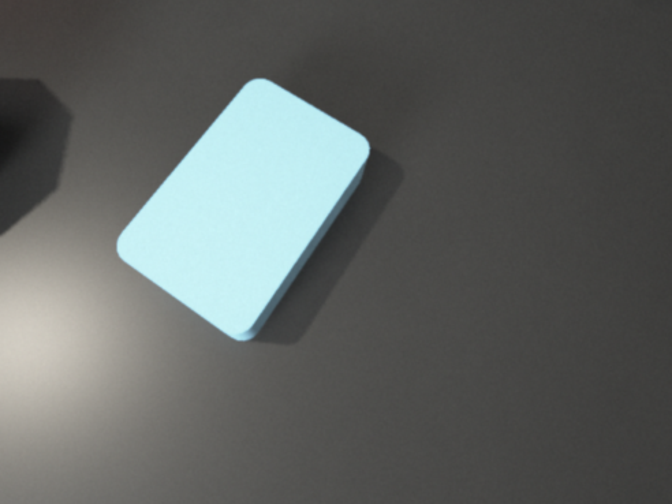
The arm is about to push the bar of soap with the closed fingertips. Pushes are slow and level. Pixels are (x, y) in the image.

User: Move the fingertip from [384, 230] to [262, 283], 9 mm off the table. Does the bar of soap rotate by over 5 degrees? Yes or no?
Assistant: Yes

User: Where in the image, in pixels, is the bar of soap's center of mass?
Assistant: [251, 205]

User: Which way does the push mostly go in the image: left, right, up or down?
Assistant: left
